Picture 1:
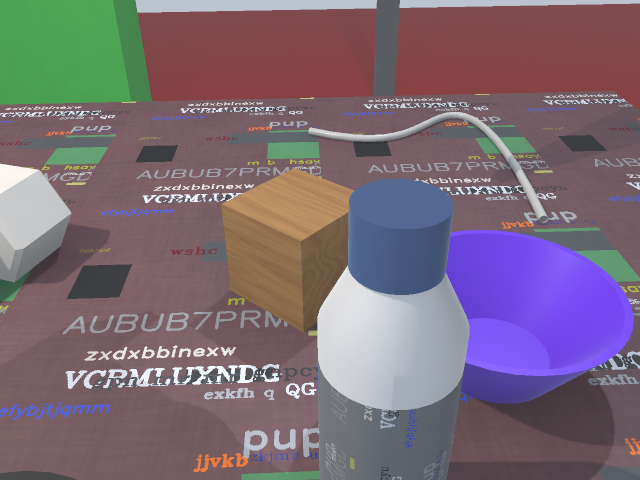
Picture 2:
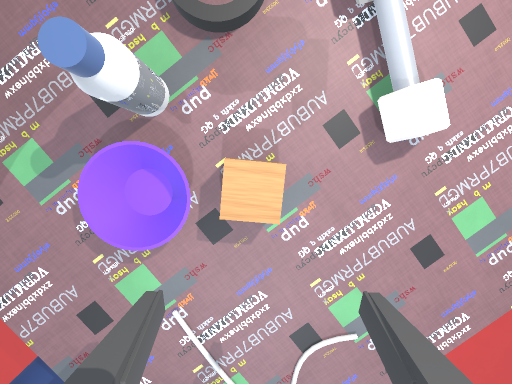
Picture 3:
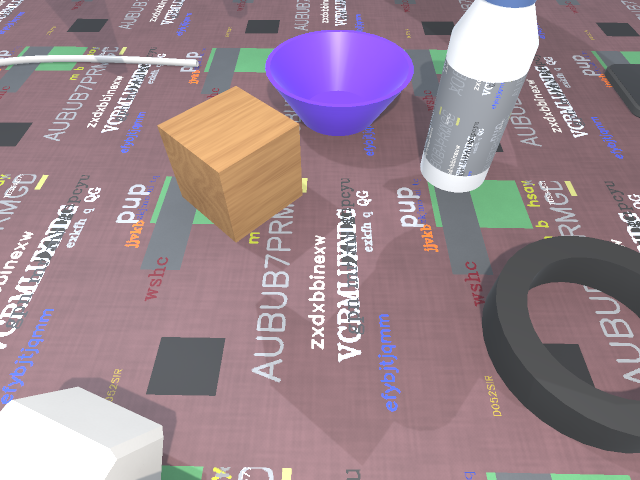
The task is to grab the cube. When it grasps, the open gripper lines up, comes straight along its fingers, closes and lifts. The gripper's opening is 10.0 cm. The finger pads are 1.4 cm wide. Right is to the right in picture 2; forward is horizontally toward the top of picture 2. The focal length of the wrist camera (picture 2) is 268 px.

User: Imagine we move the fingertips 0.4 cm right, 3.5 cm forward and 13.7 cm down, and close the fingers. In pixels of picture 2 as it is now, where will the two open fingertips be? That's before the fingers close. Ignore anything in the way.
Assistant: (209, 193) and (309, 195)

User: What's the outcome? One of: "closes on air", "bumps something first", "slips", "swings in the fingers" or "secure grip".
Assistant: secure grip
